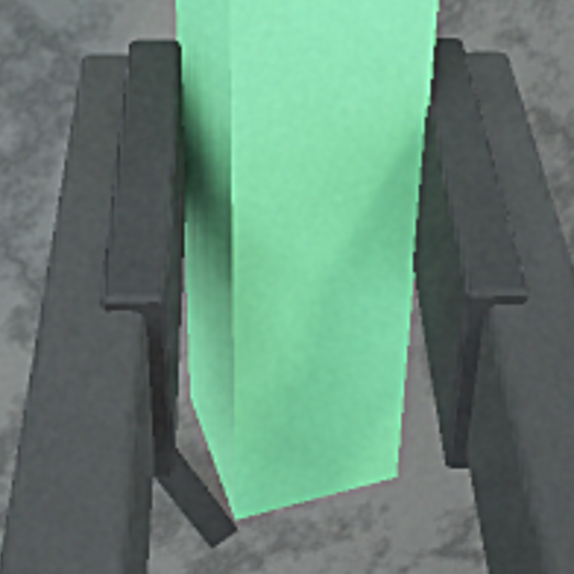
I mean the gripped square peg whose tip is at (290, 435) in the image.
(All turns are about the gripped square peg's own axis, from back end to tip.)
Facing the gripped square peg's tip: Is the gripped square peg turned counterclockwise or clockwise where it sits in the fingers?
clockwise
